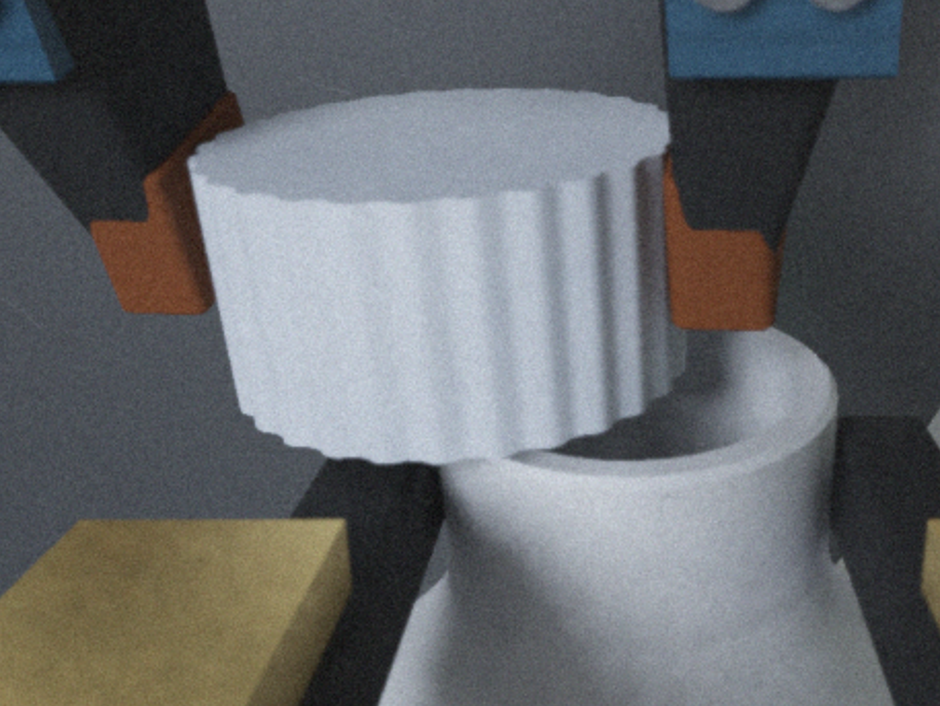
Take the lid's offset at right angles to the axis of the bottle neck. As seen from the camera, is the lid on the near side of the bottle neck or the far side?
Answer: far
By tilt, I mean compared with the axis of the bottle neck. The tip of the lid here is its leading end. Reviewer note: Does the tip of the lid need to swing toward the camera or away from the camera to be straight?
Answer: The tip needs to swing 2° away from the camera.
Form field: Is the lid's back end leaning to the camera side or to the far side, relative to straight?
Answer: The back end leans 2° to the far side.
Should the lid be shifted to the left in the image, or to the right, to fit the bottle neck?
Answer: It should be shifted to the right.
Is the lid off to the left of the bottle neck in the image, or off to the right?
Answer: It's off to the left.
